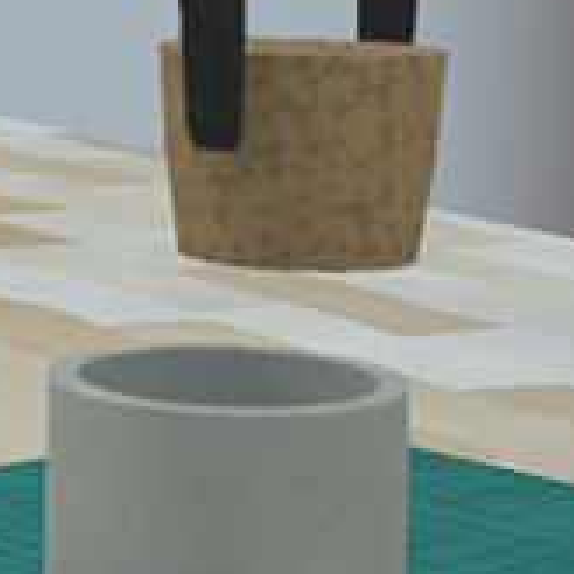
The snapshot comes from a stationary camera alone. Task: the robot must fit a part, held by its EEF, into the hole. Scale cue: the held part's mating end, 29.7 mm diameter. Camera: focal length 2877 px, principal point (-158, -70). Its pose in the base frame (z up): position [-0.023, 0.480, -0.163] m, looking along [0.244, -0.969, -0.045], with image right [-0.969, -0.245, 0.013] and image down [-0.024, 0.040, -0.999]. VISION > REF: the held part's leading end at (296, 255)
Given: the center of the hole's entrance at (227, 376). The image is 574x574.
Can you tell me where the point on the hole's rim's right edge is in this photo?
(380, 382)
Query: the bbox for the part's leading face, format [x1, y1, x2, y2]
[179, 239, 416, 272]
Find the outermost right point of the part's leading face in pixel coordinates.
(416, 260)
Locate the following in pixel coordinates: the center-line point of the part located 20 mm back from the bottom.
(301, 74)
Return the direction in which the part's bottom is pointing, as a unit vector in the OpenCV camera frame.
[-0.02, 1.00, 0.03]
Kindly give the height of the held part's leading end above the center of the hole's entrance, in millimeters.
7.8 mm
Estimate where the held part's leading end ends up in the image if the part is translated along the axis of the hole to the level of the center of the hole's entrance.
(295, 325)
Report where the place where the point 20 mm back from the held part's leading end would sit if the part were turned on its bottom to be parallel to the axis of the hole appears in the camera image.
(300, 75)
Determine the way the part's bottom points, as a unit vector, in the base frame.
[0.00, 0.02, -1.00]
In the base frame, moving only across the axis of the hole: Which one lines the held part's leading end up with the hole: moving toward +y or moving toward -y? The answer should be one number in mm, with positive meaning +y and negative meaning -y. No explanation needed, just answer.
31.0
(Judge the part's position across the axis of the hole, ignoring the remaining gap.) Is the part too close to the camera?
No.
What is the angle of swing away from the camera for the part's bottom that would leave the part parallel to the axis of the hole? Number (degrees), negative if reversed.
1
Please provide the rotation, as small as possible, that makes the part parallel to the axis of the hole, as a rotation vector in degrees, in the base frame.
[-1, 0, 0]
